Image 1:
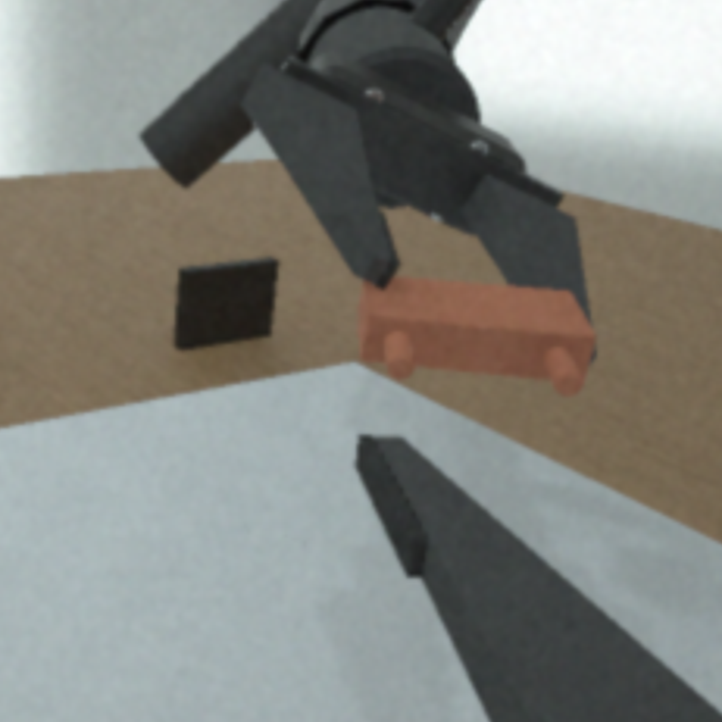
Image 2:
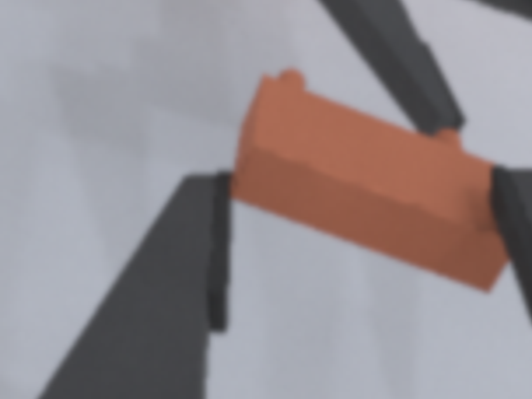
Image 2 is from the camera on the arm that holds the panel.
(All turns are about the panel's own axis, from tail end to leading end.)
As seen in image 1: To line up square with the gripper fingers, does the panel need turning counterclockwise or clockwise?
clockwise

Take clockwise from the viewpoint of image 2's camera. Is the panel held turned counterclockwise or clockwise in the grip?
clockwise
